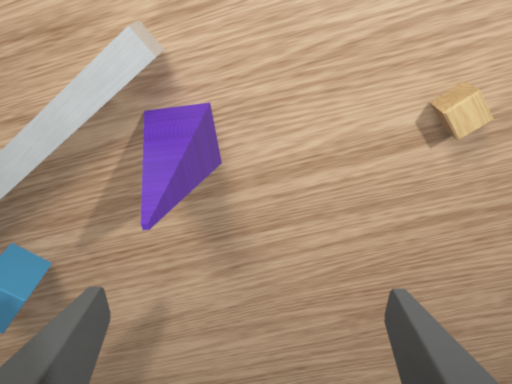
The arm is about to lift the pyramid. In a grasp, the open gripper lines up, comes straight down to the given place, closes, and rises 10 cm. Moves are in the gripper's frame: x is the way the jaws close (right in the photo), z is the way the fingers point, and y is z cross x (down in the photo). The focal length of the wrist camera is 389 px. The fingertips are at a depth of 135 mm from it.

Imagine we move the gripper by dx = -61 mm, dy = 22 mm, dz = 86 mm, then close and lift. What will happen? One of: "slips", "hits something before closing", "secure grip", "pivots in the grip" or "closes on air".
secure grip
